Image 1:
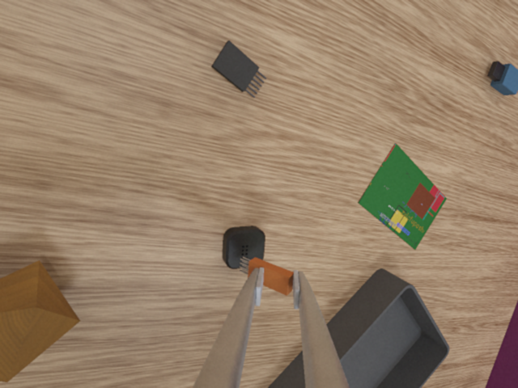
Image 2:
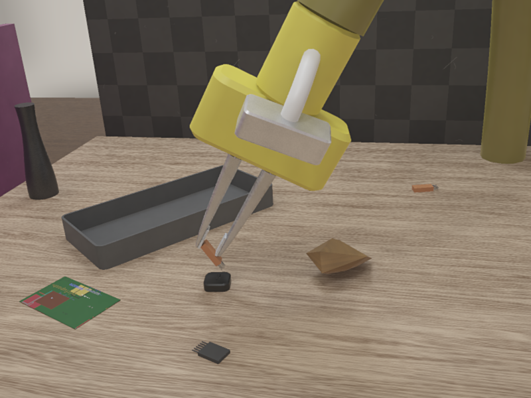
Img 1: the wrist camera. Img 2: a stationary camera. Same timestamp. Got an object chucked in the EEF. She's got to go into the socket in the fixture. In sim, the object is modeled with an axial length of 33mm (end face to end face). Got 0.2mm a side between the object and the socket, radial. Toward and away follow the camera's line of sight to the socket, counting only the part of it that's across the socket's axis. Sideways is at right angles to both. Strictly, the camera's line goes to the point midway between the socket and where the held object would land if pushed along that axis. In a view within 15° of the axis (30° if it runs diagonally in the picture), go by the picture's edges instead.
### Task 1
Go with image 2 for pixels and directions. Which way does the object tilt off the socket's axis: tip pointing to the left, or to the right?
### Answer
Right
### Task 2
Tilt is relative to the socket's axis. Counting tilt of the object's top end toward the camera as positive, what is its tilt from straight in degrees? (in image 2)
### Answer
-9°
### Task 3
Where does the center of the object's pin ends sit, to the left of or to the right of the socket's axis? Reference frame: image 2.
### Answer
Right
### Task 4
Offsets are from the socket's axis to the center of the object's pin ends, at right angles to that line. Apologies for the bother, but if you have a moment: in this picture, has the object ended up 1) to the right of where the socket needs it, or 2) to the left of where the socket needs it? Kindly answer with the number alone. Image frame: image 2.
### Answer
1
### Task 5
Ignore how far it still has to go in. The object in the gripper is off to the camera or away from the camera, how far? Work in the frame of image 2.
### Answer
Away from the camera, 2 mm.
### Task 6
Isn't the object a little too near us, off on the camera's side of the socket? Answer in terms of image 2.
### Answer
No
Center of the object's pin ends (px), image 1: [241, 263]
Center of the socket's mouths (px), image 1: [244, 252]
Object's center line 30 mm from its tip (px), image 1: [286, 282]
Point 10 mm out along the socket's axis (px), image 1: [250, 259]
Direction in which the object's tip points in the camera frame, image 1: [-0.83, -0.21, 0.51]
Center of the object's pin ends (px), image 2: [223, 267]
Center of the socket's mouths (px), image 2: [218, 276]
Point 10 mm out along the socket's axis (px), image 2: [217, 268]
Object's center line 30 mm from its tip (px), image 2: [204, 244]
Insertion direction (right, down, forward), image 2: [0.05, 0.91, 0.40]
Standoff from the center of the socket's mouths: 9 mm
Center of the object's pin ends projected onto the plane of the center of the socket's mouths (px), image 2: [224, 275]
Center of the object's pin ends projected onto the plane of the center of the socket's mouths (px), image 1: [236, 257]
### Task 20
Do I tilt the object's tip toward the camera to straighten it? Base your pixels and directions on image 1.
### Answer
No.
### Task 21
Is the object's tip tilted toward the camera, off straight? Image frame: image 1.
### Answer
Yes.
